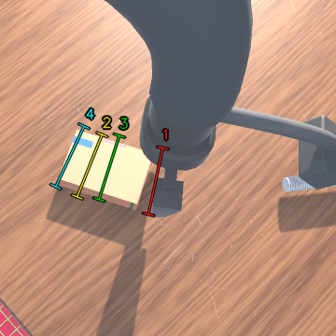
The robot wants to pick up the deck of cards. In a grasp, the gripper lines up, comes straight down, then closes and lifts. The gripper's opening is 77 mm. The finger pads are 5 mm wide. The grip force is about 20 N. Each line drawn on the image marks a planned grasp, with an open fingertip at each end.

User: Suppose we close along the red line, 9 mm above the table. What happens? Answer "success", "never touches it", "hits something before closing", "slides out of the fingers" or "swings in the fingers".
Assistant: never touches it
